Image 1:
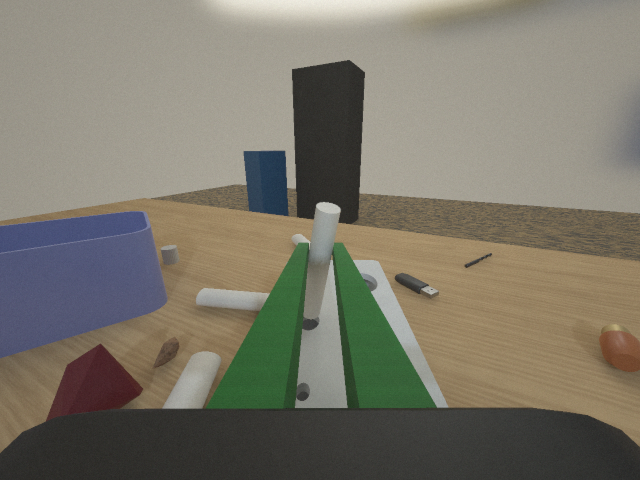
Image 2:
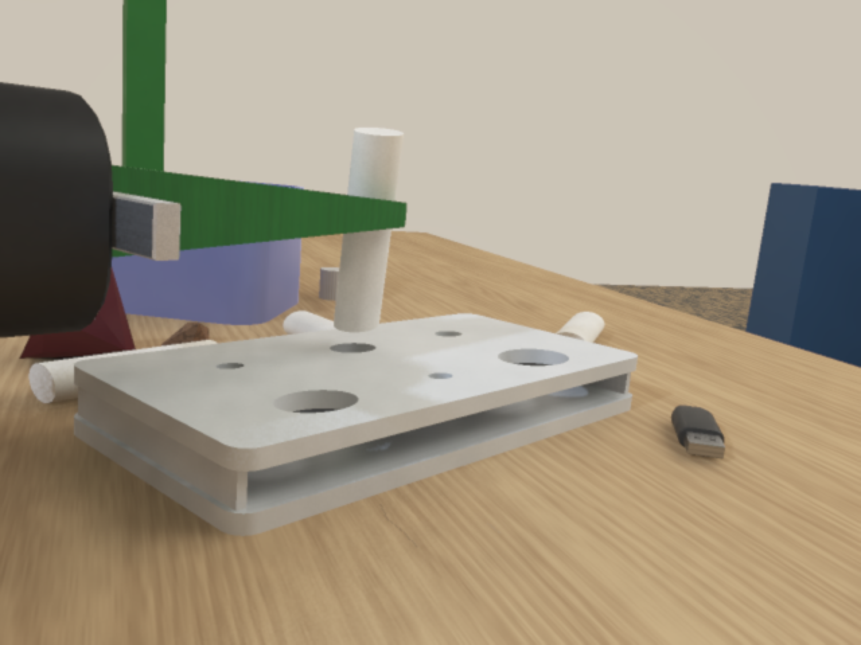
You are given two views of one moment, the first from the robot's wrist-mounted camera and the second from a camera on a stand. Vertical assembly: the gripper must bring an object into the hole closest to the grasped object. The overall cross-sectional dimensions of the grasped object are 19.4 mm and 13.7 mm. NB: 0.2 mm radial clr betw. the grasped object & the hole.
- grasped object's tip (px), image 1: x=310, y=309
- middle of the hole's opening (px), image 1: x=309, y=320
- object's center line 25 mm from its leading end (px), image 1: x=315, y=277
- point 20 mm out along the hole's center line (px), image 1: x=308, y=294
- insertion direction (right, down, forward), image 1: [0.01, 0.94, 0.33]
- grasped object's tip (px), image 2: x=356, y=324
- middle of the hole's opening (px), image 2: x=353, y=347
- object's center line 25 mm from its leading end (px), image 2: x=364, y=260
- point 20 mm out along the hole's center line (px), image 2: x=356, y=295
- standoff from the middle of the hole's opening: 9.2 mm
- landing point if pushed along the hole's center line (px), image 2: x=354, y=348
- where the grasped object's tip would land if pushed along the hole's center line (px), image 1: x=310, y=320

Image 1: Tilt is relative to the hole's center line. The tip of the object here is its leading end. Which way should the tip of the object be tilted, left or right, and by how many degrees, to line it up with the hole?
Right, 9 degrees

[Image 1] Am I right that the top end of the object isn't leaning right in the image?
No

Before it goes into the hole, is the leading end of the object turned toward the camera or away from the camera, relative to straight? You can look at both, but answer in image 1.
away

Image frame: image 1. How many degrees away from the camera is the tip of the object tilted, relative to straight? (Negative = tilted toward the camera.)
6°

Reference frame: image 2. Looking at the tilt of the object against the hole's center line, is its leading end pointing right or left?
left

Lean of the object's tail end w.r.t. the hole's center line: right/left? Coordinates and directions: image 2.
right
